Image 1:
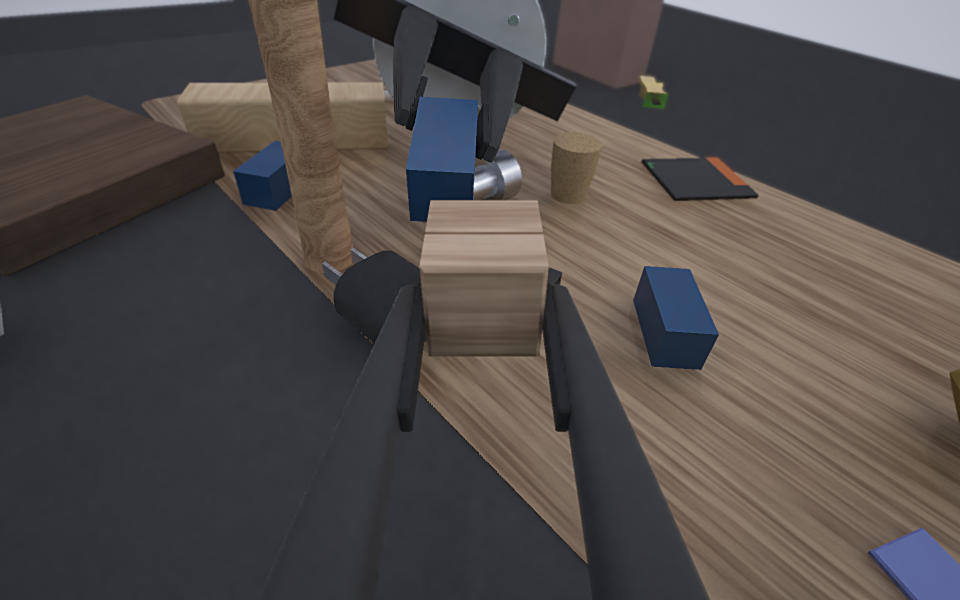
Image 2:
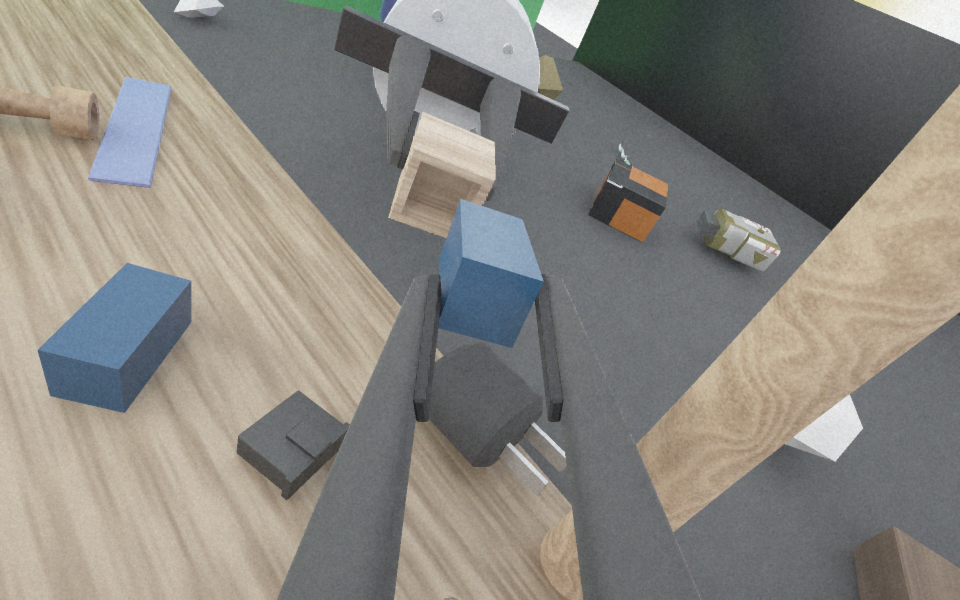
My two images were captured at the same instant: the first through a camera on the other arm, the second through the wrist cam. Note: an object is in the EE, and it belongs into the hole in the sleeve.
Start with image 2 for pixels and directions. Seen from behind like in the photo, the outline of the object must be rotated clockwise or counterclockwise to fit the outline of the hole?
clockwise
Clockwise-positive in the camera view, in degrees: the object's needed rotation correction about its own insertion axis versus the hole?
3.1°
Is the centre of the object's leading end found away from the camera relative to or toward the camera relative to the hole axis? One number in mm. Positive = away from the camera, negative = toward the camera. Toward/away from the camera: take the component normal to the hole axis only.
1
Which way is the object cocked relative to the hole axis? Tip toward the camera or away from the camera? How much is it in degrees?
11.2 deg away
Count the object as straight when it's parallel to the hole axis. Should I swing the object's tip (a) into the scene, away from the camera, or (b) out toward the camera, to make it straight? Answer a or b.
b
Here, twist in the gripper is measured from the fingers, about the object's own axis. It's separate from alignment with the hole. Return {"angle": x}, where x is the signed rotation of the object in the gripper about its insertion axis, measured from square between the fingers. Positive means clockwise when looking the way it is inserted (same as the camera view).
{"angle": 20.3}
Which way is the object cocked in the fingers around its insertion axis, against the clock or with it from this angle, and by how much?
With the clock, 20.3°
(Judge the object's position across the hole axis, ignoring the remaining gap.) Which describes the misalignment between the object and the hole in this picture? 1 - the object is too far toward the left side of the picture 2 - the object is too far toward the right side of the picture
2
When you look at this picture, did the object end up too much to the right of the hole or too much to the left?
right
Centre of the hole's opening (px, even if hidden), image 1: (484, 244)
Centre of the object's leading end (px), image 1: (440, 198)
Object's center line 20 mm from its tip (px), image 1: (445, 154)
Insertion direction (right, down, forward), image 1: [0.00, 0.64, -0.77]
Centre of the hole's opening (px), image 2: (440, 199)
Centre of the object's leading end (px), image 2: (480, 238)
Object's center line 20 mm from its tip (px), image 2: (484, 271)
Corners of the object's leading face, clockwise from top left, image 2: (460, 198), (522, 219), (499, 275), (439, 257)
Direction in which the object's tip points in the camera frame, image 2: [-0.06, -0.50, 0.87]
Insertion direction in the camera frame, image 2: [0.00, -0.65, 0.76]
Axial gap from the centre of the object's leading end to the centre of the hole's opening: 18 mm
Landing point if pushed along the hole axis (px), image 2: (481, 205)
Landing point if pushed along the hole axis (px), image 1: (435, 233)
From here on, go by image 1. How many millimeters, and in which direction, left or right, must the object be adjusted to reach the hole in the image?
12 mm, right
